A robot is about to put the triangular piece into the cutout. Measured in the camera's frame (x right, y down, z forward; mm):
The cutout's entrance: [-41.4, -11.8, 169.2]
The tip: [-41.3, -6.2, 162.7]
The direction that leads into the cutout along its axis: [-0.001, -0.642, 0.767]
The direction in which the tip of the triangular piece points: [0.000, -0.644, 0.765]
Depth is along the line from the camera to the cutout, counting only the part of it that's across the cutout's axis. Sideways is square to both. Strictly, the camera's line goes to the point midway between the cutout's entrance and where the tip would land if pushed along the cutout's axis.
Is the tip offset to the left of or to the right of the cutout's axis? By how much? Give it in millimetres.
Right, 0.1 mm
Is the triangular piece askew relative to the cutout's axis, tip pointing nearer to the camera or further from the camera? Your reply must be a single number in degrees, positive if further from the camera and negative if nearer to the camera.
-0.1
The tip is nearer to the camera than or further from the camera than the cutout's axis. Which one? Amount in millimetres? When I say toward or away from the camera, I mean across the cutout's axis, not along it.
0.0 mm
